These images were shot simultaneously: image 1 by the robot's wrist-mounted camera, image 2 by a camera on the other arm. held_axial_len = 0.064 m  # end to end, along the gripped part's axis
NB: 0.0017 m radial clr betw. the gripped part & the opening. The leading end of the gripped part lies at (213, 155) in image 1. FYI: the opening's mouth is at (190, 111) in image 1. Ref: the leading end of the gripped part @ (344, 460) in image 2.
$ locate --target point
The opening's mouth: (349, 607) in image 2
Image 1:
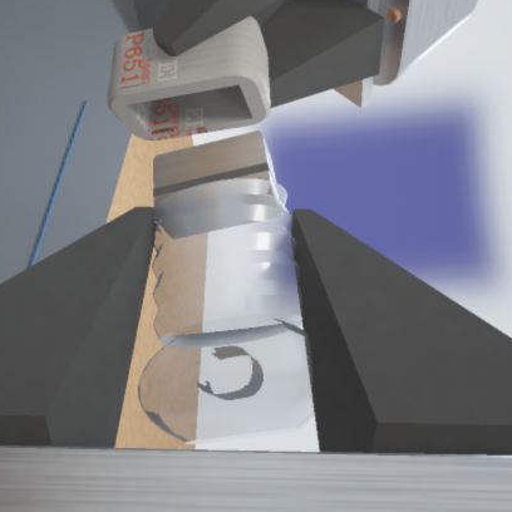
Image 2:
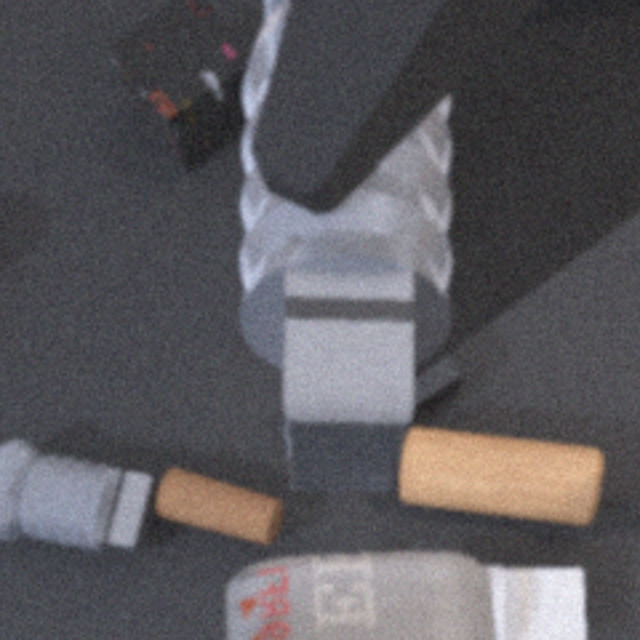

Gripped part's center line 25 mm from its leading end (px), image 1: (222, 244)
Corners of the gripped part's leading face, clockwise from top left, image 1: (155, 155), (258, 130), (267, 155), (172, 178)
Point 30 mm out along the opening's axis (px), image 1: (187, 212)
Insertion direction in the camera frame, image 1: [-0.01, -0.89, 0.46]
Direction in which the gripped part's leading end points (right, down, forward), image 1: [-0.10, -0.84, 0.54]
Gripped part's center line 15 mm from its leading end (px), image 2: (345, 328)
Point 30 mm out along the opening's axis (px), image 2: (334, 362)
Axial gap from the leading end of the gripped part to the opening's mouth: 15 mm
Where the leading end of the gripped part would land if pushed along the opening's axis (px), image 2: (352, 592)
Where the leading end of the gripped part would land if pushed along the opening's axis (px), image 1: (213, 107)
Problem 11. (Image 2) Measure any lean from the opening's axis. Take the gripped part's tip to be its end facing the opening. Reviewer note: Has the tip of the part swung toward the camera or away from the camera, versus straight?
The tip has swung 6° away from the camera.
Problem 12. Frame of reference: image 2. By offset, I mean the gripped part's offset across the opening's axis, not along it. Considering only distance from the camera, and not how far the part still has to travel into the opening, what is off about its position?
It is too close to the camera
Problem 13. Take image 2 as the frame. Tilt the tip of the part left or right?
Right
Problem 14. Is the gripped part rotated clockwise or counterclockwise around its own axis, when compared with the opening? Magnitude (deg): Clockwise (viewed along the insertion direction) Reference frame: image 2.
Clockwise, 1°
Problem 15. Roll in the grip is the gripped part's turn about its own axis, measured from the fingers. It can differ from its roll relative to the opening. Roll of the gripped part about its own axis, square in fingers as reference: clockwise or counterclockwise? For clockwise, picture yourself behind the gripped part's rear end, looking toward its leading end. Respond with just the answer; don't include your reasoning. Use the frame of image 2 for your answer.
Counterclockwise
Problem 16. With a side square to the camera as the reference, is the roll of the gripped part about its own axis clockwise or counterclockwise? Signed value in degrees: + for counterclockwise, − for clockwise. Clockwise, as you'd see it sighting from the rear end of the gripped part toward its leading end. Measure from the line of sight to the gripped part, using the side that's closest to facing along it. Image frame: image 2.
2
